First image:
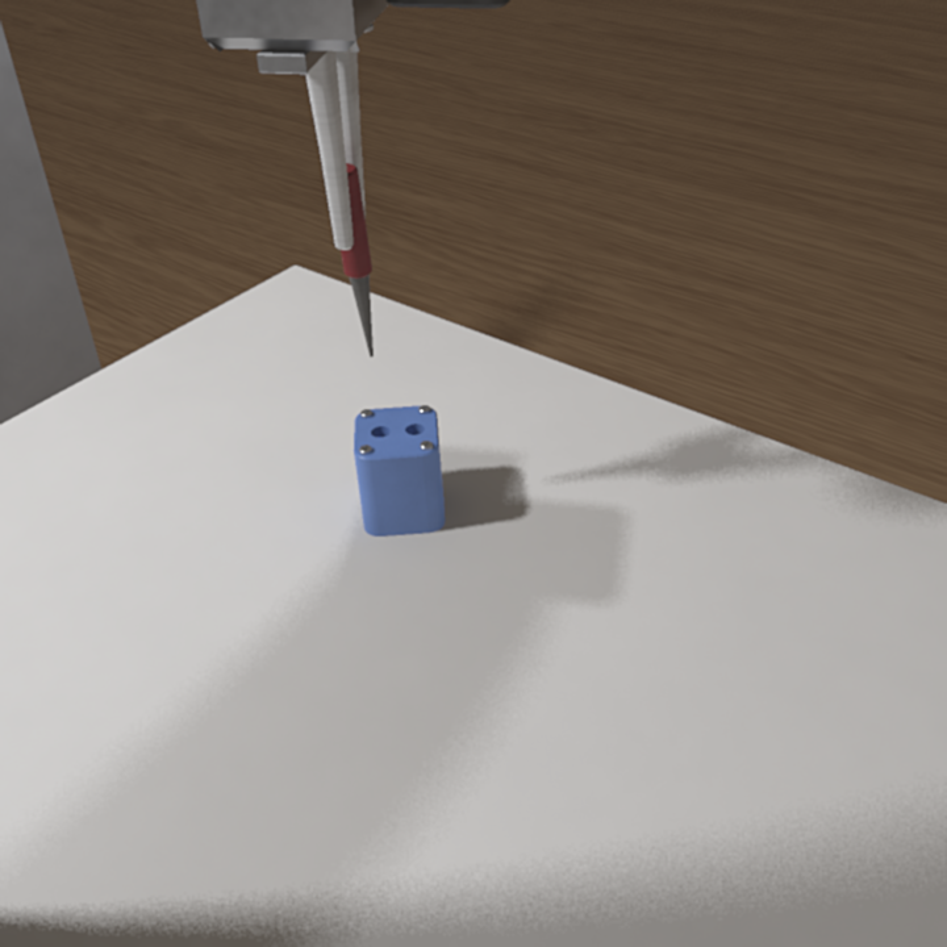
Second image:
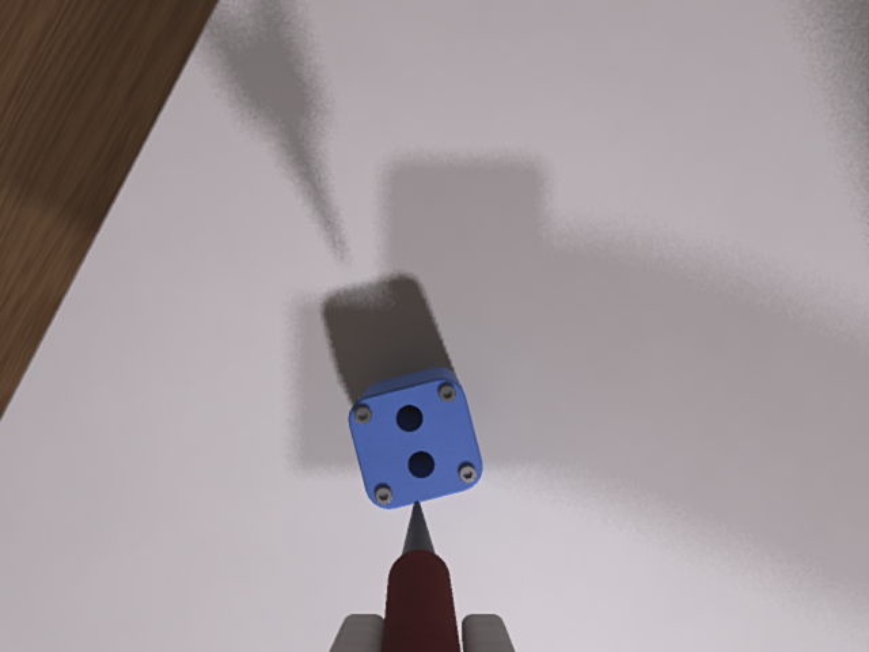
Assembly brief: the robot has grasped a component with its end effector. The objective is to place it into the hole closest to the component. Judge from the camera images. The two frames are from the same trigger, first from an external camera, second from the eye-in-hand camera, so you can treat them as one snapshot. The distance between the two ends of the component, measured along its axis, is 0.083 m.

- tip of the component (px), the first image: (371, 356)
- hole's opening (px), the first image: (380, 431)
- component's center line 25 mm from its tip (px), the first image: (363, 304)
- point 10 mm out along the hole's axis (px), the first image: (378, 413)
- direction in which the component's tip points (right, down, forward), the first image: [0.07, 0.77, 0.63]
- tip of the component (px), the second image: (416, 504)
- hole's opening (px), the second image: (421, 464)
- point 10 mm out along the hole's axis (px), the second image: (420, 473)
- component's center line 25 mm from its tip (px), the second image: (418, 545)
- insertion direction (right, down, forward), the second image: [-0.01, -0.01, 1.00]
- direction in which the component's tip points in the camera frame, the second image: [-0.04, -0.03, 1.00]
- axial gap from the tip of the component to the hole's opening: 38.5 mm
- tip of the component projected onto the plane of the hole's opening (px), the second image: (419, 465)
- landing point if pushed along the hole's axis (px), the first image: (380, 431)
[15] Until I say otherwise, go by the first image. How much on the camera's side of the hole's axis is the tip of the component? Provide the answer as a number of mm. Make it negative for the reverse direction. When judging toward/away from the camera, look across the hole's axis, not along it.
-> -0.6
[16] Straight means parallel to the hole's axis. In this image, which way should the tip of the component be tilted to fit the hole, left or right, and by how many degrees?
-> Left, 2 degrees
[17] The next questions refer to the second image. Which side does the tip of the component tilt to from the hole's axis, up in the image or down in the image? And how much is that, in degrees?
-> 1 degree up
